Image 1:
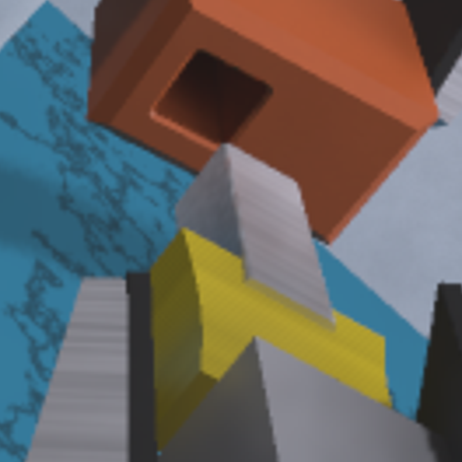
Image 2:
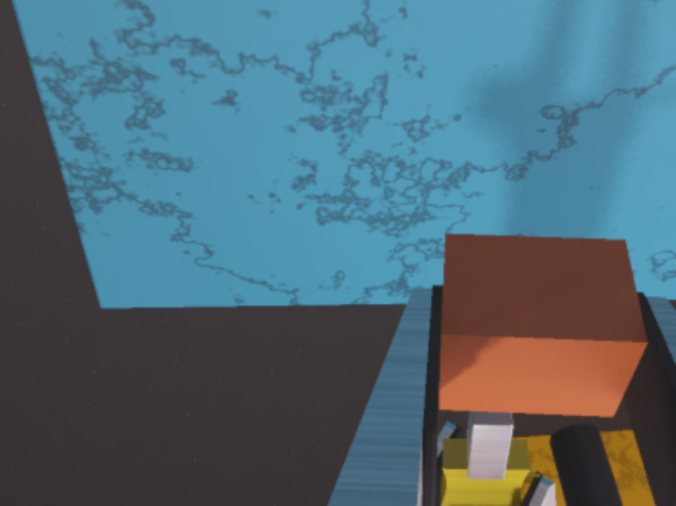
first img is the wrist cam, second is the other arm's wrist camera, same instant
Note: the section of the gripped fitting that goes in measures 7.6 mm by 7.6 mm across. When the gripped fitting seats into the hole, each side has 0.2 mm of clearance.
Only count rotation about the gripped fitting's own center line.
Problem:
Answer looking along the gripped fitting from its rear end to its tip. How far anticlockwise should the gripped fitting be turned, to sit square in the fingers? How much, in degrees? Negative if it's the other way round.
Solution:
30
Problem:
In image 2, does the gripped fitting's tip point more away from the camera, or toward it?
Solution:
toward
